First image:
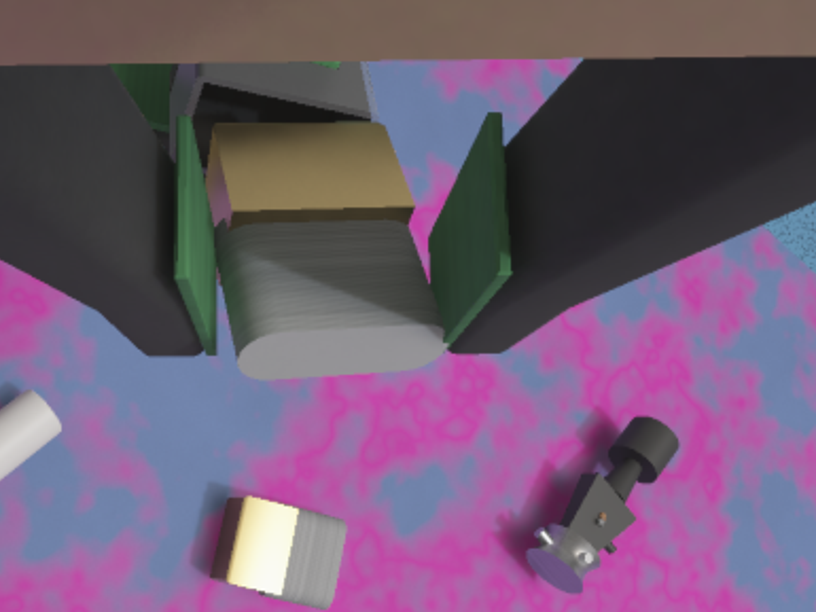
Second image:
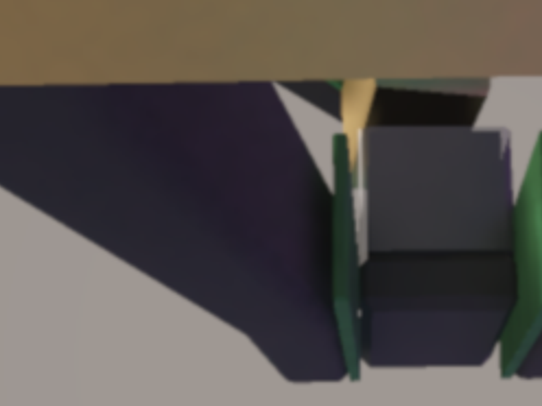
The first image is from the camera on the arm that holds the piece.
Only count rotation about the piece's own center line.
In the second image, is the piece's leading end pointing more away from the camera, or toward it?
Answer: toward
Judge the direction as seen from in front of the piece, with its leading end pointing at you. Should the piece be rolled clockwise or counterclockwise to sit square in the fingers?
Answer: clockwise
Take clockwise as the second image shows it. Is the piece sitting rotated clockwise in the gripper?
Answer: no
